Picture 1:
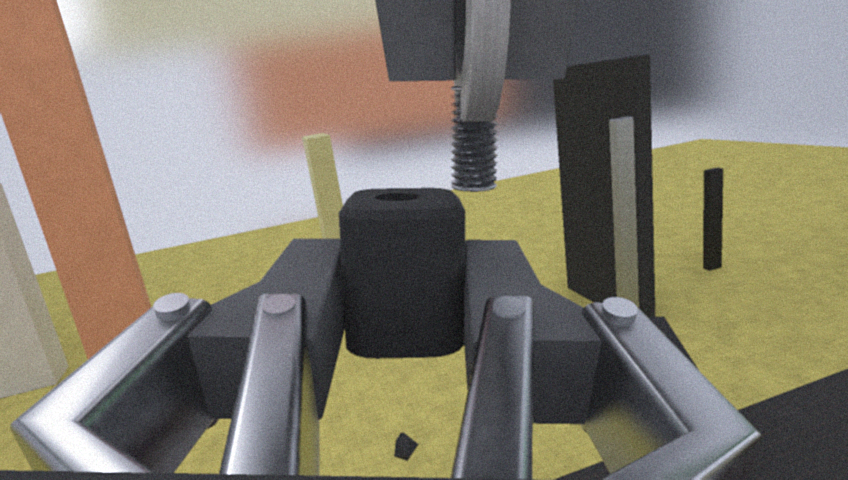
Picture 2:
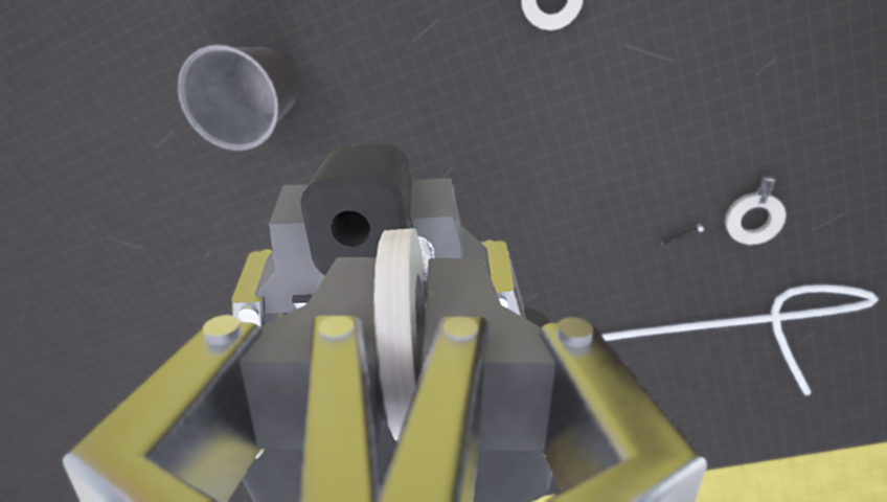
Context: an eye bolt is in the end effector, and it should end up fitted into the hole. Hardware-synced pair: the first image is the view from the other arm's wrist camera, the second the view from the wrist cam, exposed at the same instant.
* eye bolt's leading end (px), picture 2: (415, 251)
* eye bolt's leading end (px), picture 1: (473, 187)
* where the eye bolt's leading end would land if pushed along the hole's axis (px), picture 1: (473, 201)
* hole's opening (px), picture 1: (397, 196)
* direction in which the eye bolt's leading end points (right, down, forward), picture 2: [0.00, -0.47, 0.88]
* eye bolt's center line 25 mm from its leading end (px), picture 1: (475, 29)
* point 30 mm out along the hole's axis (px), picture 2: (322, 303)
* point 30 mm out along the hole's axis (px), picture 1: (393, 18)
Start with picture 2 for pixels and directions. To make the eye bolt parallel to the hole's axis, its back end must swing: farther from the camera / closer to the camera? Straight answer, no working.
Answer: closer
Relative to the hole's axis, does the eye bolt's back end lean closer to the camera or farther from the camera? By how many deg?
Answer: farther, 2°
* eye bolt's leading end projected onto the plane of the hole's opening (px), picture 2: (415, 246)
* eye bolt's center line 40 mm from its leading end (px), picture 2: (402, 382)
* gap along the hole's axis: 2 mm
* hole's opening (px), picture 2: (350, 228)
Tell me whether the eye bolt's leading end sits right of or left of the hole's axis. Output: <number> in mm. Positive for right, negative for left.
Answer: +14
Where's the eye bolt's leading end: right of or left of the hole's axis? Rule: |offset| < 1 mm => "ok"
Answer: right
